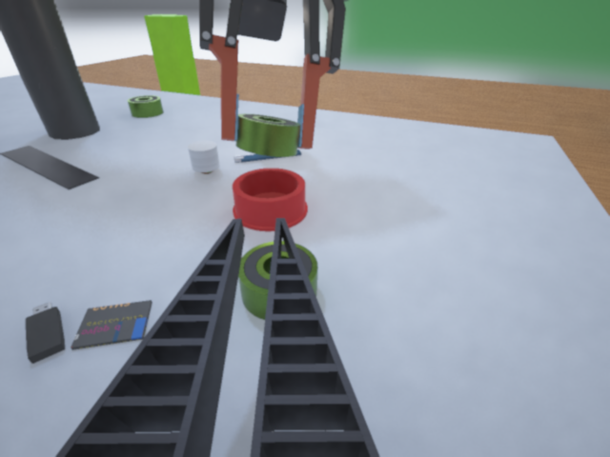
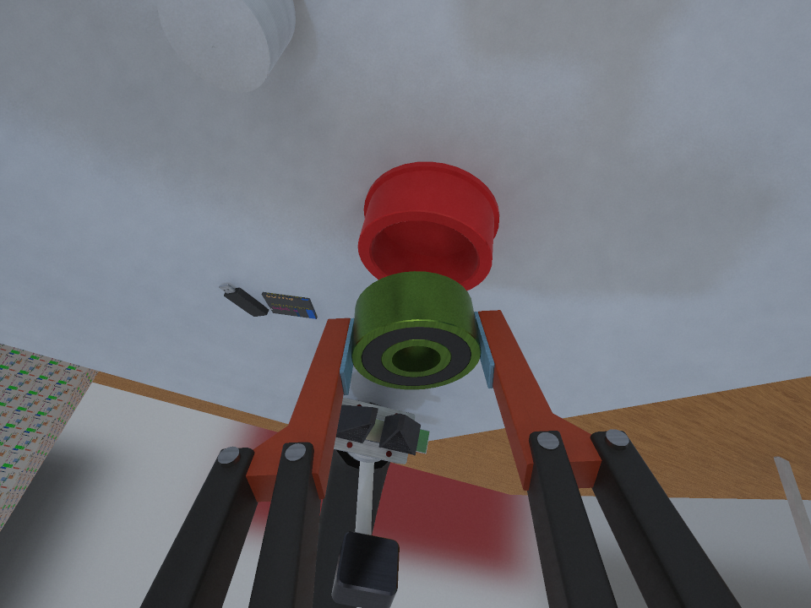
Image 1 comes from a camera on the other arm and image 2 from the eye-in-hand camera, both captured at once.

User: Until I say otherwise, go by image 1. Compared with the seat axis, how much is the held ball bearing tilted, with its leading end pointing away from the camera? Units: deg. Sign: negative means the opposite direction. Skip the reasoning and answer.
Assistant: -10
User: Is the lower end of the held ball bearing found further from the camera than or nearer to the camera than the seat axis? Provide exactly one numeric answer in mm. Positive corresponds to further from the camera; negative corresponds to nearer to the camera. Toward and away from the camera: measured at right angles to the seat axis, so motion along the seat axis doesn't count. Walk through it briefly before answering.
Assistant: Image 1: leading end at (266, 148), seat at (269, 183)
Image 2: leading end at (413, 312), seat at (423, 260)
Let g be the gap along the axis, d the offset away from image 1's camera, and s the offset to the right in image 1
s ≈ -0.3 mm
In image 1 it looks 24.0 mm out along the axis: 0.89 g + 0.46 d = 24.0
In image 2 it looks 19.4 mm out along the axis: 0.79 g - 0.61 d = 19.4
Solving: g = 26.0 mm, d = 1.9 mm
Answer: 1.9
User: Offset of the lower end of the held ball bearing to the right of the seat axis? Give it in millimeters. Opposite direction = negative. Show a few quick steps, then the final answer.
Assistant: Leading end at (266, 148), seat at (269, 183)
Gap along the axis ≈ 26.1 mm
Pushed straight in, it lands at (268, 182)
Its miss has a component of 0.4 px to the left
Scale that way ≈ 1.34 px/mm
Offset = 0.4 / 1.34 = 0.3 mm
Answer: -0.3
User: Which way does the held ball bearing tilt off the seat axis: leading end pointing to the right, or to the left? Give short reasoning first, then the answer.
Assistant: Leading end at (266, 148)
20 mm back along its center line: (269, 119)
If it were straight, that would be at (264, 120)
The difference has a component of 5.1 px to the right
At about 1.49 px/mm, that's 5.1 / 1.49 = 3.4 mm
Its rear end leans asin(3.4 / 20) = 10° that way, so its leading end points to the left
Answer: Left
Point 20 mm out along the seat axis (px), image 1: (267, 158)
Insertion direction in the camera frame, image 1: [-0.01, 0.81, 0.58]
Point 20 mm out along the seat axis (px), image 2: (416, 301)
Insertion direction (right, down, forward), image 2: [0.16, -0.84, 0.52]
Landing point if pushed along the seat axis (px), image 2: (423, 257)
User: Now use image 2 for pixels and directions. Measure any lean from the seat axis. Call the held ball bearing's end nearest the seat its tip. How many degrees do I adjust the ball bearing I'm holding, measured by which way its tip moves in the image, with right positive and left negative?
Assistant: 10°
